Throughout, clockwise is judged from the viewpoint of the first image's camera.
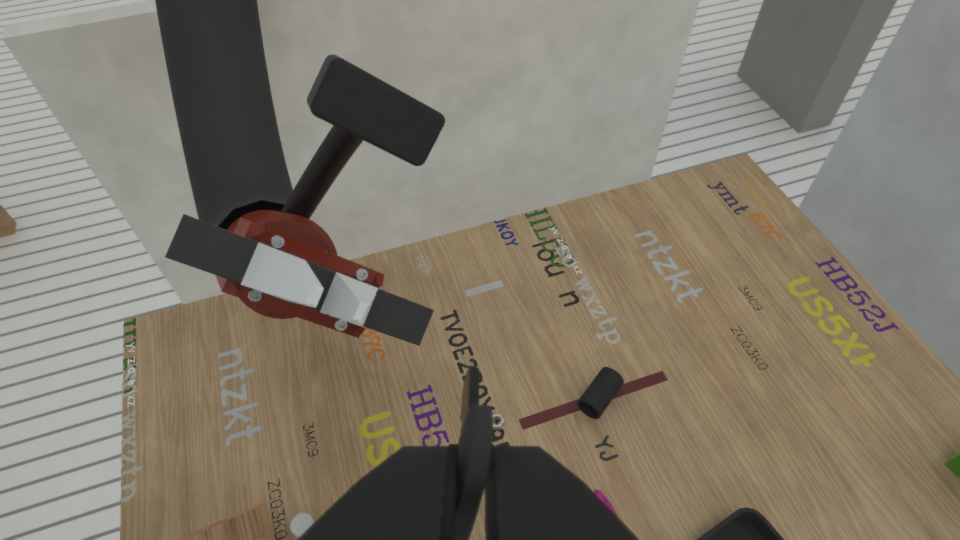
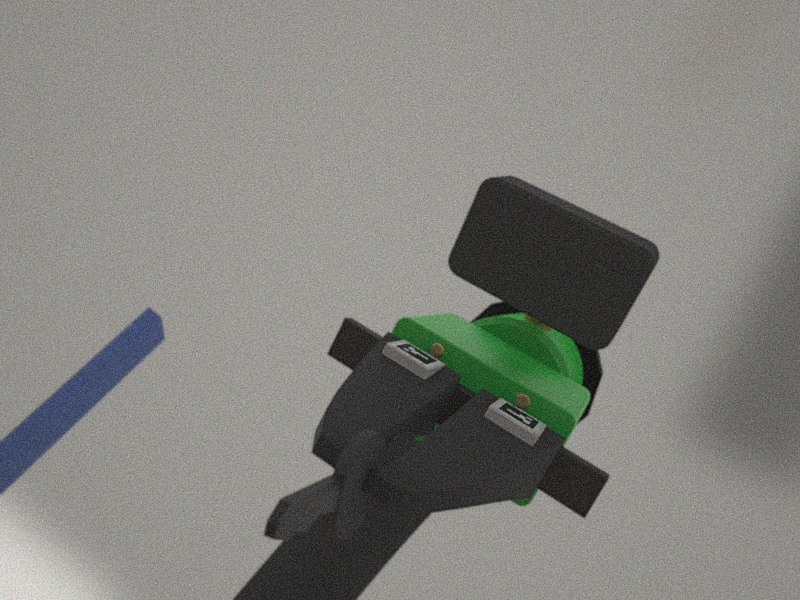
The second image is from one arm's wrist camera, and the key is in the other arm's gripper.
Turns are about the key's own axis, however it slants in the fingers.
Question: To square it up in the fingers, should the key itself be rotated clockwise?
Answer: no
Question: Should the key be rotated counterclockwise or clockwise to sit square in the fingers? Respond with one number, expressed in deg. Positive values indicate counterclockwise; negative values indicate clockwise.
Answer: 15
